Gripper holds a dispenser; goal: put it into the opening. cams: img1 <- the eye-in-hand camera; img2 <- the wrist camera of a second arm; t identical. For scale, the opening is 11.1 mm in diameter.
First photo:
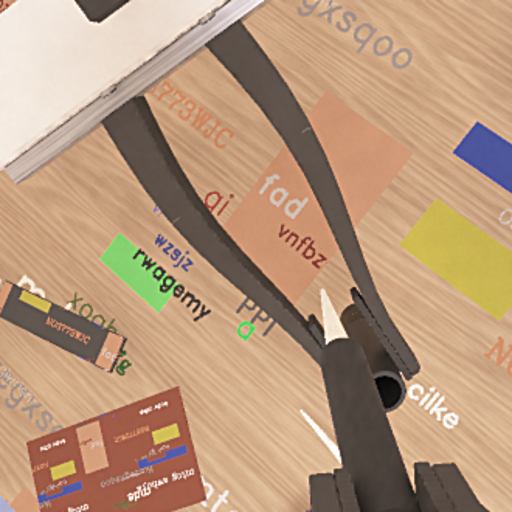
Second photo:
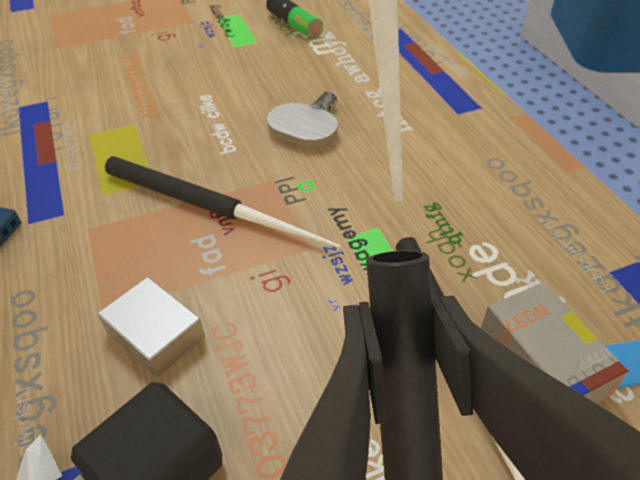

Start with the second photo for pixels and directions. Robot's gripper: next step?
Shift the dispenser 42.6 mm further from the camera. Then guide it straight in.
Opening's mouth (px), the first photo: (383, 392)
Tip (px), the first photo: (322, 290)
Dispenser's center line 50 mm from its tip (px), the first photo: (340, 351)
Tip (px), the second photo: (398, 200)
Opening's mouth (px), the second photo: (397, 256)
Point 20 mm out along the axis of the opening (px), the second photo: (390, 165)
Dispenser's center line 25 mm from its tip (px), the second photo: (384, 18)
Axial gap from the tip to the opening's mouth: 17.8 mm
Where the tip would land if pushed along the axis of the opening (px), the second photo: (407, 318)
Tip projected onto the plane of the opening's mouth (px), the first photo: (318, 274)
